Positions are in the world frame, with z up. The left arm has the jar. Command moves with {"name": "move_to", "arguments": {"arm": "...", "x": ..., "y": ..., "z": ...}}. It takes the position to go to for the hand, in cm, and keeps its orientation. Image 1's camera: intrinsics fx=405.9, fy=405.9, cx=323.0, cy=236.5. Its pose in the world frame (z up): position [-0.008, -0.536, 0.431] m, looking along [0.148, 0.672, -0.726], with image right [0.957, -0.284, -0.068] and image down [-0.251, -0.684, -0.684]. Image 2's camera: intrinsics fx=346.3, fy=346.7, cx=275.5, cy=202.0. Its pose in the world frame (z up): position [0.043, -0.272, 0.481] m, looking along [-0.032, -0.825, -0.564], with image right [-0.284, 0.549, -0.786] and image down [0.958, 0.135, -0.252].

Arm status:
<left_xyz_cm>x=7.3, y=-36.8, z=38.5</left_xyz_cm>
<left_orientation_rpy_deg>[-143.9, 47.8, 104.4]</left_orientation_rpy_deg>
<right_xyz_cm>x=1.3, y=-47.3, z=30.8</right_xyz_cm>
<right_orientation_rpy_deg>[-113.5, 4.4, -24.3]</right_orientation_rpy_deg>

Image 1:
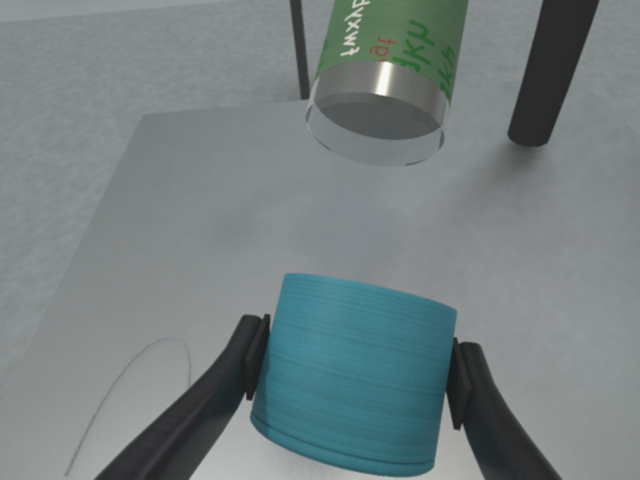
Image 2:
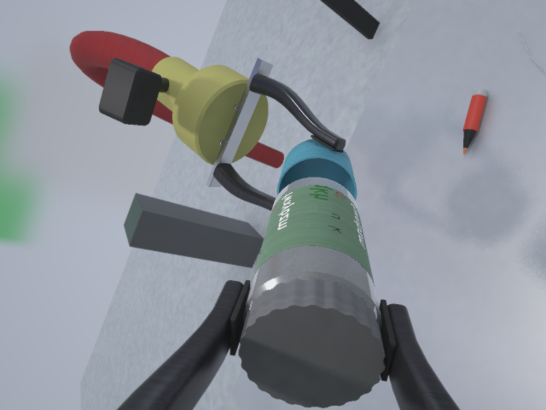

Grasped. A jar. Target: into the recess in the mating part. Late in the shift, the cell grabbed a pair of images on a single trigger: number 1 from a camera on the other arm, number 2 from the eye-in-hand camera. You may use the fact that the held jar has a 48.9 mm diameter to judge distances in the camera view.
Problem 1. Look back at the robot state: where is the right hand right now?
x=1.3, y=-47.3, z=30.8
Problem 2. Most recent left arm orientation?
[-143.9, 47.8, 104.4]
